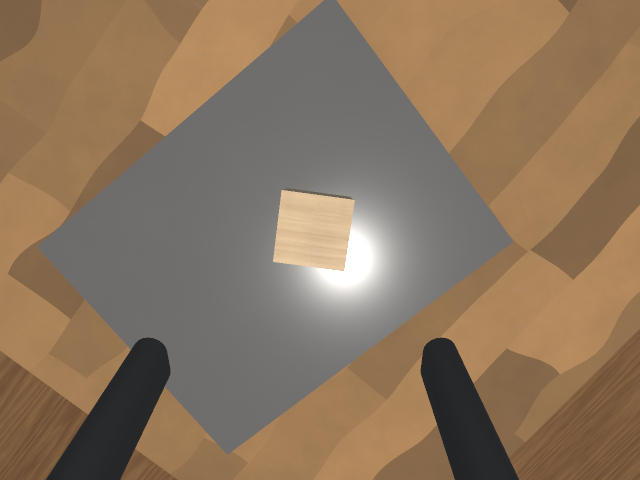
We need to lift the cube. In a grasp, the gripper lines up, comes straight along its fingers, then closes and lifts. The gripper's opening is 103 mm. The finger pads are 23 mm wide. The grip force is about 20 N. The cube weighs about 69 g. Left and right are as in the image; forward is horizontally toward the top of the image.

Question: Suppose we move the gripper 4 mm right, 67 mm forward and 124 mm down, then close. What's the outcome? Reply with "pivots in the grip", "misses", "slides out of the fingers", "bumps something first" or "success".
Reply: success
